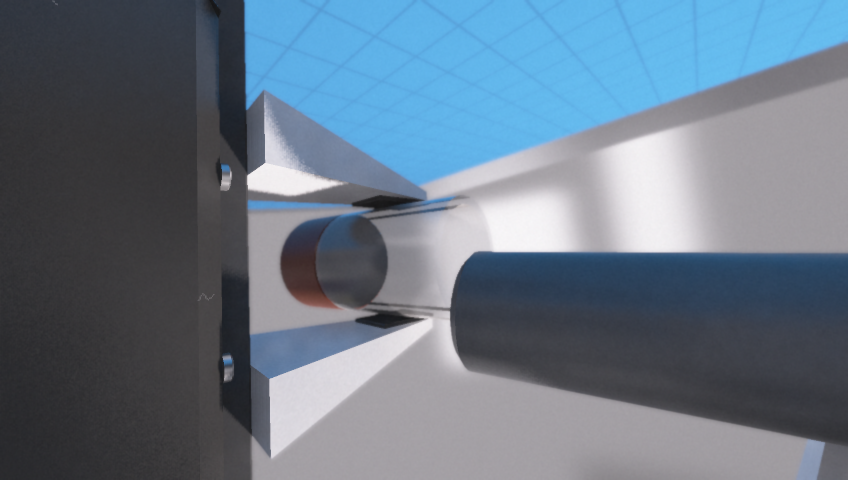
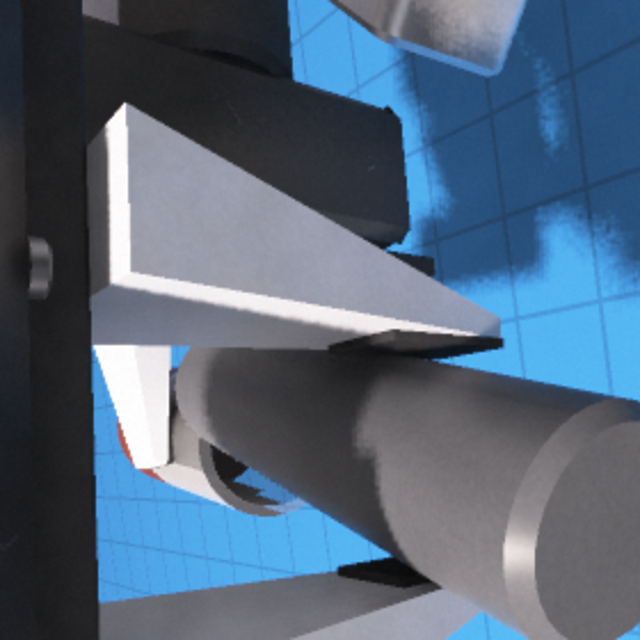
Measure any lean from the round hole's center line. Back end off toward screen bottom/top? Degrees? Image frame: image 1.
Toward screen bottom, 1.9°

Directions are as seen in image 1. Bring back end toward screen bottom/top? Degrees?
Toward screen top, 1.9°

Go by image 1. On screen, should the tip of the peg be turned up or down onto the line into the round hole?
down

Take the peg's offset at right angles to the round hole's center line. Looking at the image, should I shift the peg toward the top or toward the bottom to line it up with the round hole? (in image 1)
Shift it toward the top of the image.

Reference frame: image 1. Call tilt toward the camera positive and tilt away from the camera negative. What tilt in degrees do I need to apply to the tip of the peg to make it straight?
-6.8°

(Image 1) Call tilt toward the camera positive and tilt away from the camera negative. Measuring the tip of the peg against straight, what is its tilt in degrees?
+6.8°

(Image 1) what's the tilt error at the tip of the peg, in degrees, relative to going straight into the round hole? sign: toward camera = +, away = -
+6.8°

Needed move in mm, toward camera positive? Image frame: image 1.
-12 mm
